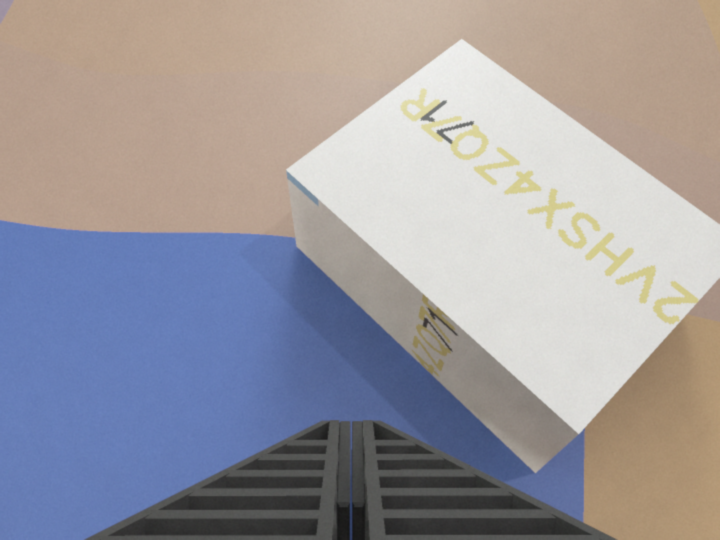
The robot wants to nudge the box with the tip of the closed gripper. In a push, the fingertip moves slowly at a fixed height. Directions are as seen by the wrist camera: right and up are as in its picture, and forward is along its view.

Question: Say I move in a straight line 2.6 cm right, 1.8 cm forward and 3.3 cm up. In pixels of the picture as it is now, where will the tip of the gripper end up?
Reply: (484, 260)

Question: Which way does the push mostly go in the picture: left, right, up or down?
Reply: up

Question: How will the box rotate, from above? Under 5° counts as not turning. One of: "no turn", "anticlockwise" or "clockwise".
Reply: no turn

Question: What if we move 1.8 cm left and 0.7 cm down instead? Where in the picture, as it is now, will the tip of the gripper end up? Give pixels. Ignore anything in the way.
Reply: (247, 487)
